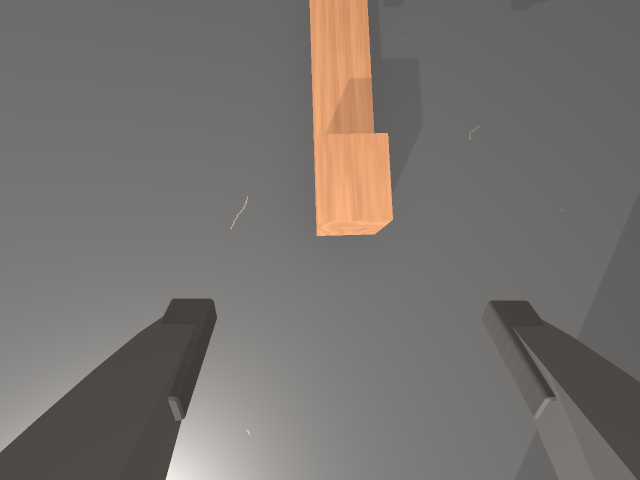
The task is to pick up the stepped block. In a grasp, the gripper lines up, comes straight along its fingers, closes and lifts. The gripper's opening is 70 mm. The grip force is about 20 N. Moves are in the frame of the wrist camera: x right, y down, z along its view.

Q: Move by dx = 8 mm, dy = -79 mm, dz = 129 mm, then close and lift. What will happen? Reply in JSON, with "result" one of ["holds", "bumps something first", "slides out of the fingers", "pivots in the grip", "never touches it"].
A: {"result": "holds"}

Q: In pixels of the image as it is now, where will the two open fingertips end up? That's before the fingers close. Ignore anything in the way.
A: (289, 141) and (400, 143)

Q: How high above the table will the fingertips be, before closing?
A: 22 mm
